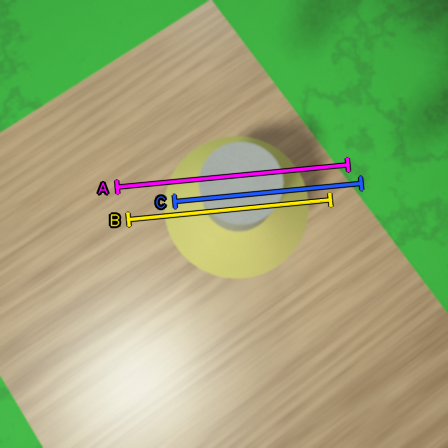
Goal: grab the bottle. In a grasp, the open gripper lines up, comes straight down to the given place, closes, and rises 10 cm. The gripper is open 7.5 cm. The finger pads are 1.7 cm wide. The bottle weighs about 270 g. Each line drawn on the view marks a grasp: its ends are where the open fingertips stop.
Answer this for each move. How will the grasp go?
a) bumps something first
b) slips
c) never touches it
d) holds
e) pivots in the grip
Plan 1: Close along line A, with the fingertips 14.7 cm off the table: c
